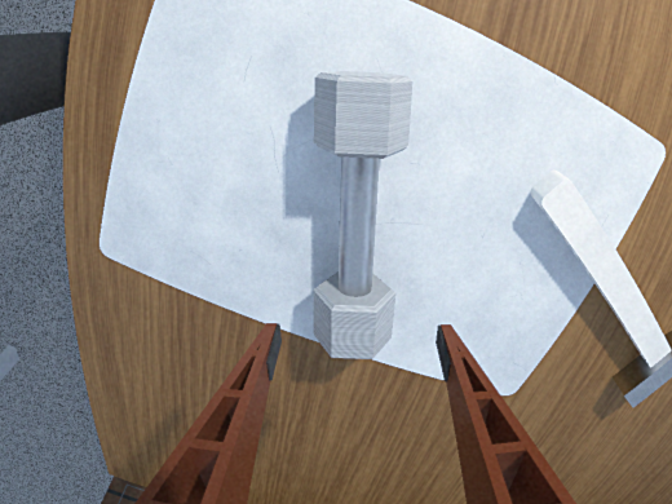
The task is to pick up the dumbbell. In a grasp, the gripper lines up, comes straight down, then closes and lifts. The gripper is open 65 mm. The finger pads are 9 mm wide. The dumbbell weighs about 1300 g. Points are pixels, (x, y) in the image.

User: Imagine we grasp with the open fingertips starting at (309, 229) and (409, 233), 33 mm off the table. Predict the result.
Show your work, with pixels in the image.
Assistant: Way in: clear.
The fingers overlap it by 4 mm from their tips.
They meet a corner or a slope.
That's too steep for friction to hold.
Answer: It slips out of the fingers as they lift.
